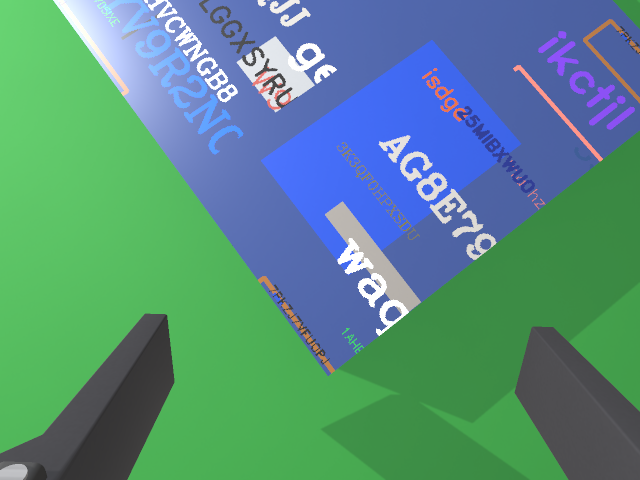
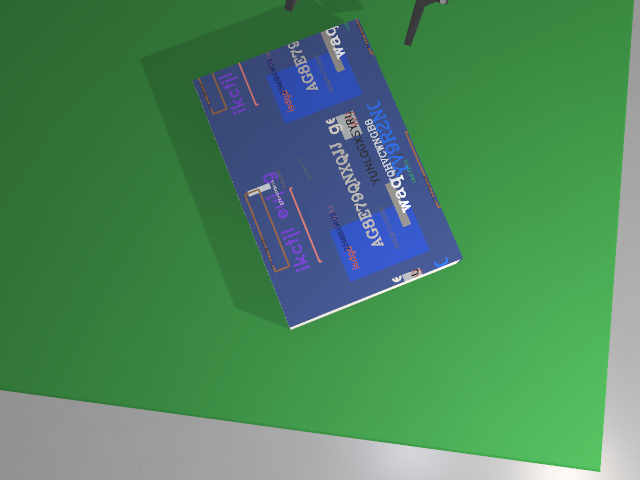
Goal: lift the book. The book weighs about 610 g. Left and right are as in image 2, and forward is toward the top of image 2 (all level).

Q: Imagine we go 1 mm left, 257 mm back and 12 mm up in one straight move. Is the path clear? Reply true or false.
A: true
